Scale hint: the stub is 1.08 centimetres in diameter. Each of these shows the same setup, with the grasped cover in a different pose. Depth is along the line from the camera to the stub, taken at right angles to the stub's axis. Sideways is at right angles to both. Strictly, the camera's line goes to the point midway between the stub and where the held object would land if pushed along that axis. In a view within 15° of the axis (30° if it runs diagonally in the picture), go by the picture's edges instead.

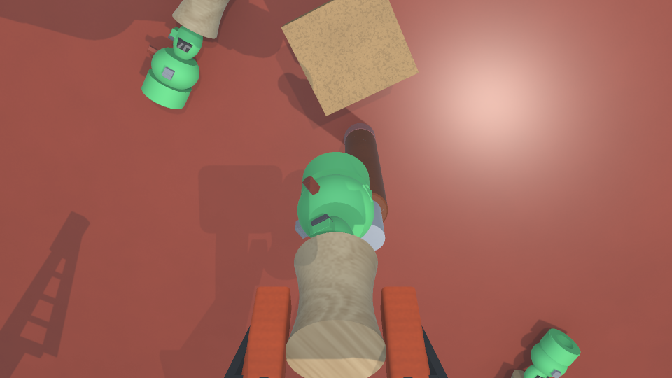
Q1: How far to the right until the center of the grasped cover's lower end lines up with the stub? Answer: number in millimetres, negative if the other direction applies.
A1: +11
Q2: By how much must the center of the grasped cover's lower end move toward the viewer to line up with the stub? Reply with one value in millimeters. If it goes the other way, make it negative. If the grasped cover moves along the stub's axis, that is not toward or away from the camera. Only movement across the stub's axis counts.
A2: -24
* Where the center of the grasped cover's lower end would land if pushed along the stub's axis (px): [336, 177]

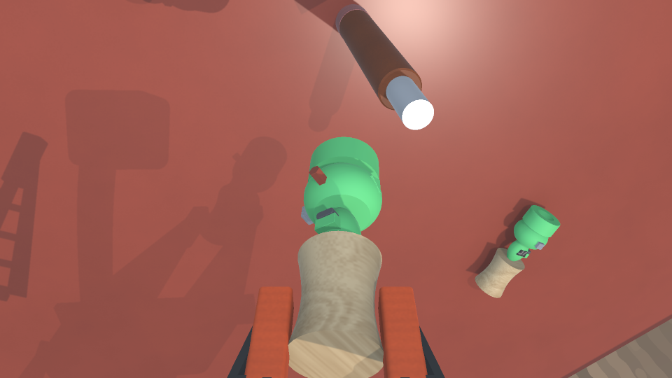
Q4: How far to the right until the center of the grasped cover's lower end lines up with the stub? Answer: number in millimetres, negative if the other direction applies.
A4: +28
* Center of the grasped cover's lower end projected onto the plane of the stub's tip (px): [340, 152]

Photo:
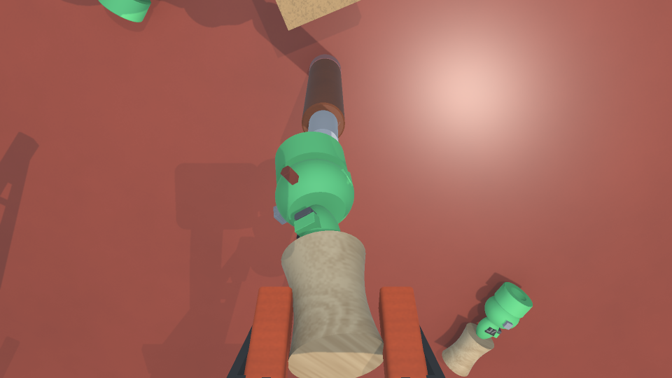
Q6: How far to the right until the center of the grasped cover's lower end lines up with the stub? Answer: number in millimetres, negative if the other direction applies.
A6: +4
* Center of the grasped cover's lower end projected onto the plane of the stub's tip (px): [311, 143]

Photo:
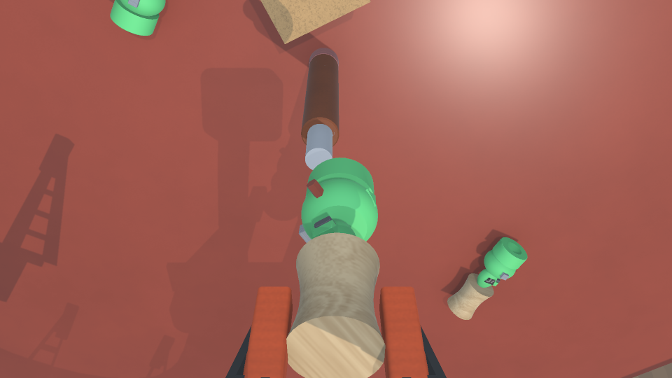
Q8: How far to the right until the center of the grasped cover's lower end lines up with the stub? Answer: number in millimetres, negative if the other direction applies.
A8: -8
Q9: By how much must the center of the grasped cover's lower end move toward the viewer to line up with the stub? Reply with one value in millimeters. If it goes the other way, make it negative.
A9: -10
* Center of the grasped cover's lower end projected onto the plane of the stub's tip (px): [339, 137]

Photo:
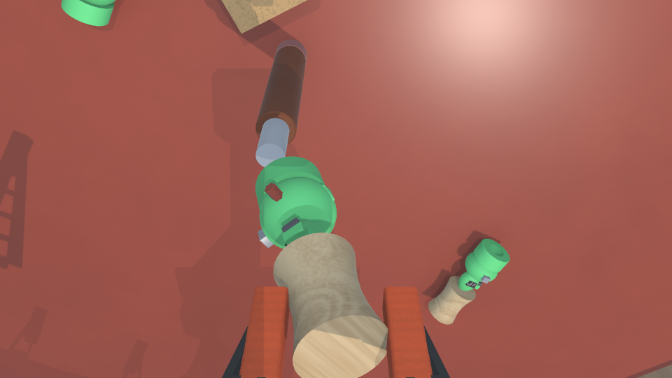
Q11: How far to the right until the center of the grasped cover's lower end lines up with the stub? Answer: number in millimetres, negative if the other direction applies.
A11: -8
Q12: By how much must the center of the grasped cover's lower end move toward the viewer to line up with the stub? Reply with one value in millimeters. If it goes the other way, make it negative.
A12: -5
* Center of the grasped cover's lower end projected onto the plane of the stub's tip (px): [293, 149]

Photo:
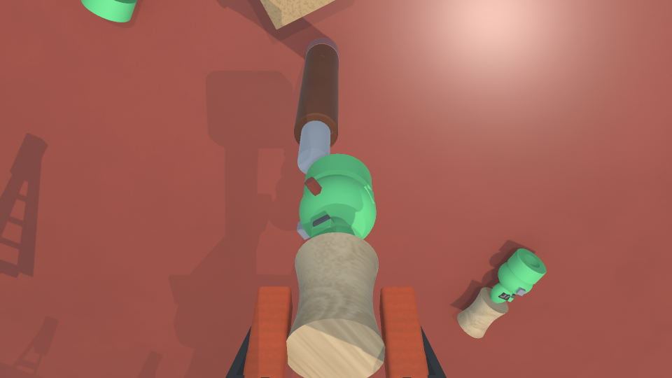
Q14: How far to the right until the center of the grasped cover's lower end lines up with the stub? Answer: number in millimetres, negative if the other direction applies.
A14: -9
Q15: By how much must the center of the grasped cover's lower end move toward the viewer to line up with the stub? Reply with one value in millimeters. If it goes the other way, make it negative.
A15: +3
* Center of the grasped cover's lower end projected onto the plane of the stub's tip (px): [338, 171]

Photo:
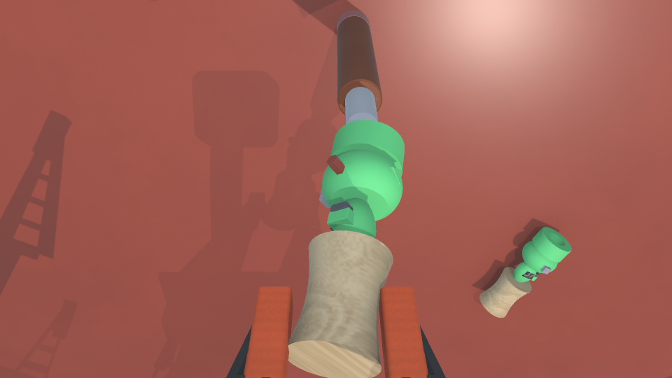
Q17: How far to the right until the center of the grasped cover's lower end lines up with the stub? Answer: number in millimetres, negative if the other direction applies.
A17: -2
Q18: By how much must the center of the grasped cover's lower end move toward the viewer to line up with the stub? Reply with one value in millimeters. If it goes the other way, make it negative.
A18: -1
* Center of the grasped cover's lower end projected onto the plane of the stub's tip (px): [366, 125]
